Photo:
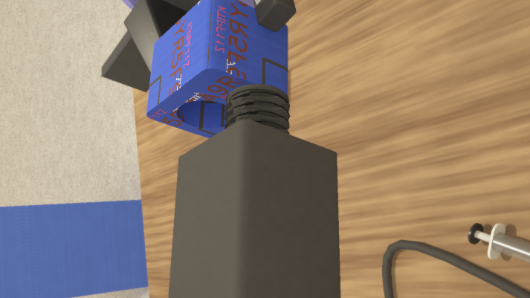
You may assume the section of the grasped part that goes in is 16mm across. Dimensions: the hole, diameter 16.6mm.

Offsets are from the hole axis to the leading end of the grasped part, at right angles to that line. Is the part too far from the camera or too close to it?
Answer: Too close to the camera, by 19.5 mm.
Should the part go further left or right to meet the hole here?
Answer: left
